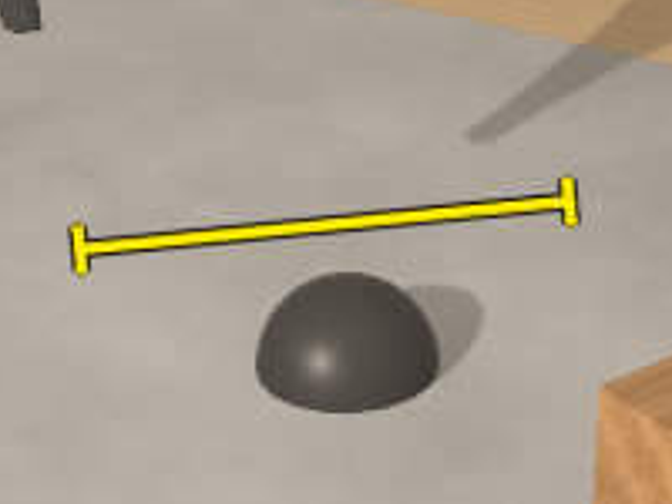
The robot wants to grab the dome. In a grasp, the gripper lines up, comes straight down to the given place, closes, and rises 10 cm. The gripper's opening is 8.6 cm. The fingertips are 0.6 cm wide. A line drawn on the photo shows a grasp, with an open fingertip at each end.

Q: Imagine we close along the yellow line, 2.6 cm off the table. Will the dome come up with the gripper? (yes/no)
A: no
